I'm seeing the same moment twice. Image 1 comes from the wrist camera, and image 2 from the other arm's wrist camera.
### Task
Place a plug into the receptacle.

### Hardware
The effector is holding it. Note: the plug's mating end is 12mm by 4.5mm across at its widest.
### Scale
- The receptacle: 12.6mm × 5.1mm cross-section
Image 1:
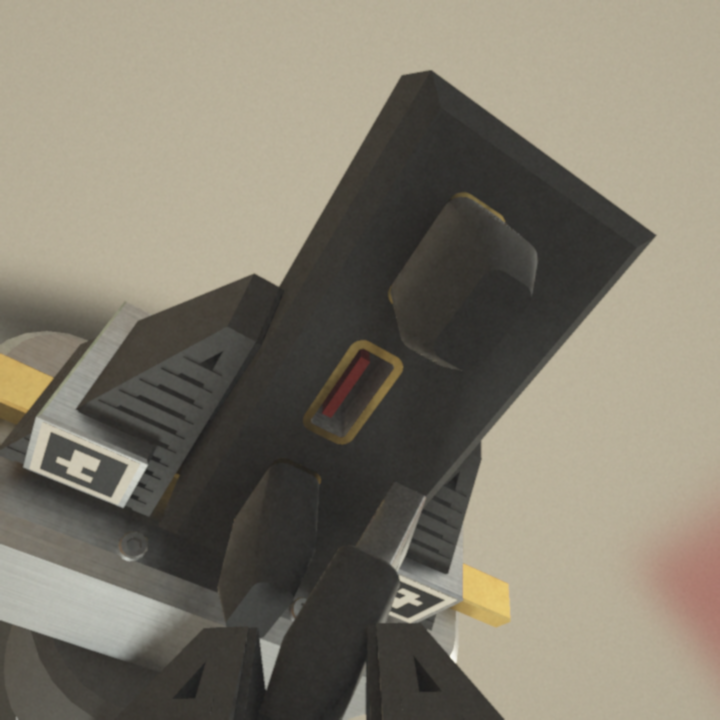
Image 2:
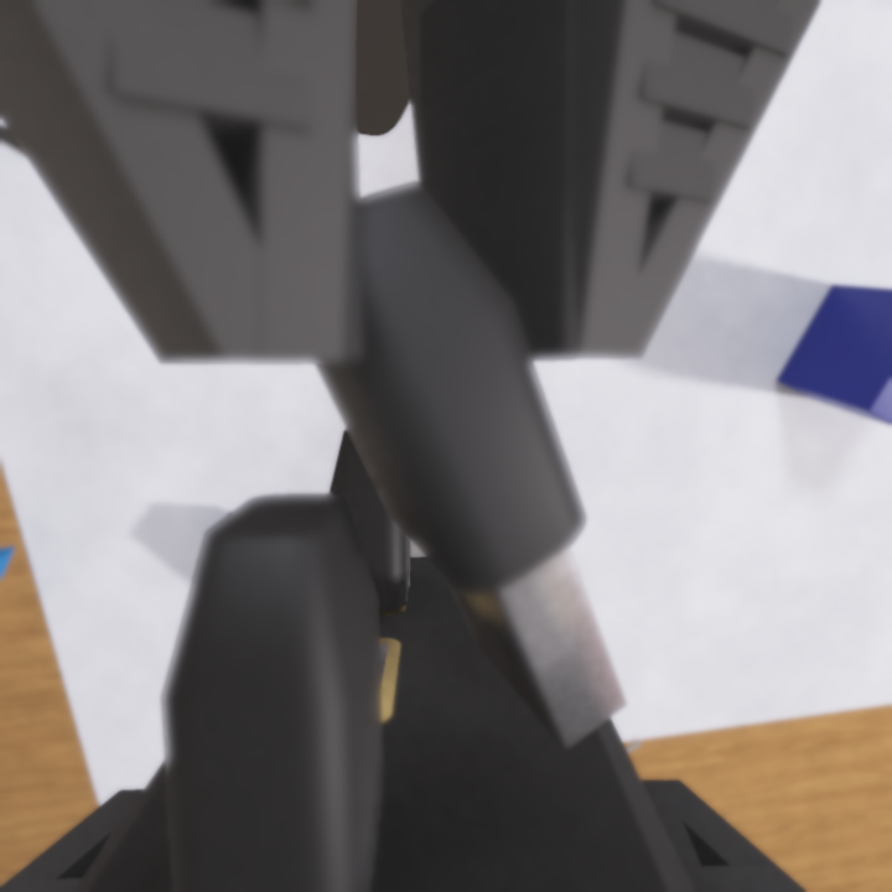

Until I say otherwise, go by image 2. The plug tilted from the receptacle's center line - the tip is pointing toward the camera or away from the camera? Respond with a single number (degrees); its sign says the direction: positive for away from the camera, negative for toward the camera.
17
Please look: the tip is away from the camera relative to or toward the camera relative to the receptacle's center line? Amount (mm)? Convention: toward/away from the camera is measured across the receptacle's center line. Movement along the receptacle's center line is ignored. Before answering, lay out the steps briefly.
Image 2: tip at (543, 670), receptacle at (350, 676)
Image 1: tip at (400, 518), receptacle at (351, 394)
Let g be the gap along the axis, d the offset away from image 2's camera, and s the offset to the right in image 2
s ≈ 13.6 mm
In image 2 it looks -0.6 mm out along the axis: 0.9 g + 0.43 d - 0.06 s = -0.6
In image 1 it looks 16.5 mm out along the axis: 0.51 g - 0.73 d + 0.46 s = 16.5
Solving: g = 5.2 mm, d = -10.4 mm
=> toward, 10.4 mm
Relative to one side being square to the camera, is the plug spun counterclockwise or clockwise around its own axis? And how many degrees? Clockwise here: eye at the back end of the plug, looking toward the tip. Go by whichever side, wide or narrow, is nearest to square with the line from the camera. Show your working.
Across its tip, its midline runs from (514, 690) to (571, 651)
Square to the camera, that would run from (510, 684) to (576, 656)
So it's rolled about 15° counterclockwise
=> counterclockwise, 15 deg
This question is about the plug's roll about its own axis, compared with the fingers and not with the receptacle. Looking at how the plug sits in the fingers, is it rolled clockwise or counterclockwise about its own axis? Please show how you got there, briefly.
Across its tip, its midline runs from (514, 690) to (571, 651)
Square in the fingers, that would run from (517, 693) to (567, 648)
So it's rolled about 11° clockwise
=> clockwise
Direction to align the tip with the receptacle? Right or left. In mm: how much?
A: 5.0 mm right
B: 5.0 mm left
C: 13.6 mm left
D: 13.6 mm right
C
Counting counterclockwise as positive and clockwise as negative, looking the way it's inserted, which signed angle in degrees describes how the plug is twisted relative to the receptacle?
20°
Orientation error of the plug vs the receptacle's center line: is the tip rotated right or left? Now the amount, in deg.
right, 21 deg
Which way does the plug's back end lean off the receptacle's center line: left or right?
left
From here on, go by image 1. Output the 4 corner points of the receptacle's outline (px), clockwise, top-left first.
(360, 346), (395, 365), (343, 438), (309, 422)
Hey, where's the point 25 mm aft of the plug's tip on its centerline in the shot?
(305, 696)
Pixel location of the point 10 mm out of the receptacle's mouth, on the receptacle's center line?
(353, 440)
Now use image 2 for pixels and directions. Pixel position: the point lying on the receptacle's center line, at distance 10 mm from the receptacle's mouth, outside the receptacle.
(346, 554)
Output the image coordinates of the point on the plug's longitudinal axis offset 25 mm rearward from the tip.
(387, 305)
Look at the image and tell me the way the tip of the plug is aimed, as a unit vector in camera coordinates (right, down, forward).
[0.36, 0.84, 0.39]
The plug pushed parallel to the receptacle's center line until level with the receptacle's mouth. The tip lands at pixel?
(542, 747)
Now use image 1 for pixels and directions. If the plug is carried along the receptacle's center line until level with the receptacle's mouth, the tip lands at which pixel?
(396, 492)
